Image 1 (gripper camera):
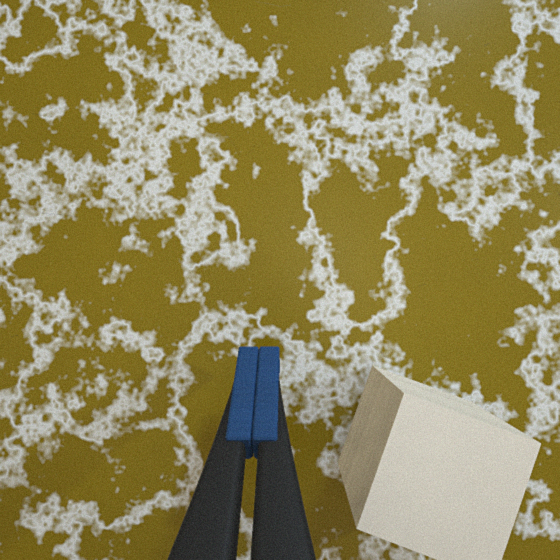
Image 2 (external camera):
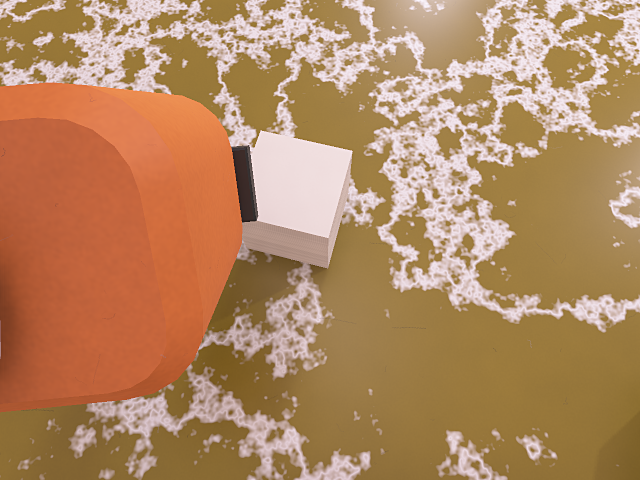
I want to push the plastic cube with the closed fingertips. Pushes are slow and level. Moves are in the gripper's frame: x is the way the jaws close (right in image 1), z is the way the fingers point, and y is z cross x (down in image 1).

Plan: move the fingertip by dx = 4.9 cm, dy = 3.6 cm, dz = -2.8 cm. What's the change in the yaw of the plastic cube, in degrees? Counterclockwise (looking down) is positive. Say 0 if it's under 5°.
51
